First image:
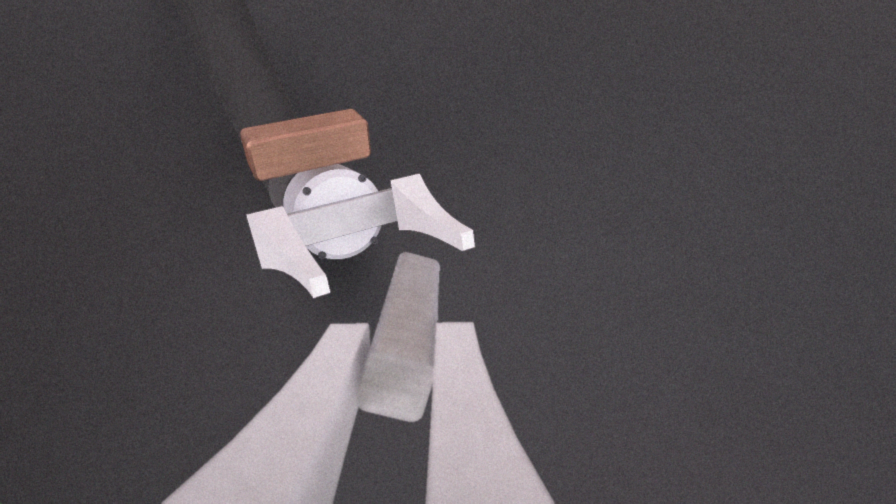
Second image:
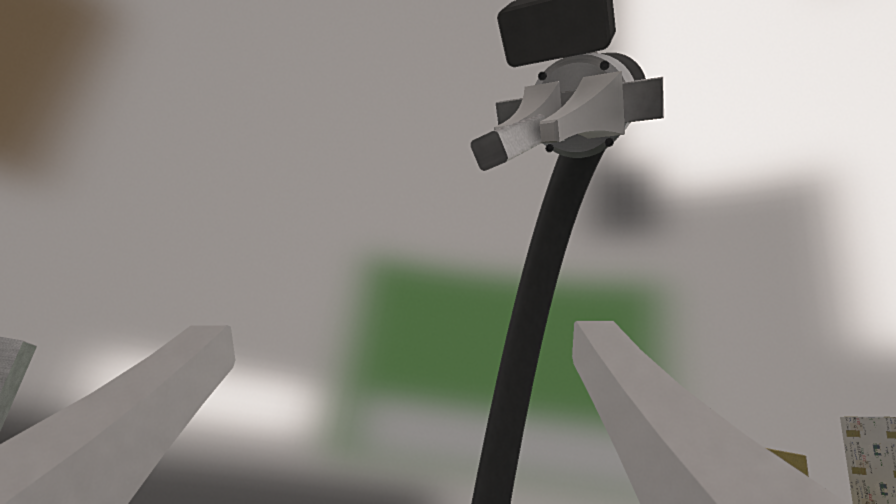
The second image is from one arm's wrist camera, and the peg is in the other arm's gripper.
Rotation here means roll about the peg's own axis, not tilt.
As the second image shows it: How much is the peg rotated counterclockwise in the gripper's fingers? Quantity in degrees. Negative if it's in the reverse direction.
16
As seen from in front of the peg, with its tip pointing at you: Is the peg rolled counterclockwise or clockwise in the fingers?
Counterclockwise
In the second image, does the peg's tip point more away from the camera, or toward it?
Toward
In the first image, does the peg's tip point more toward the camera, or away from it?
Away
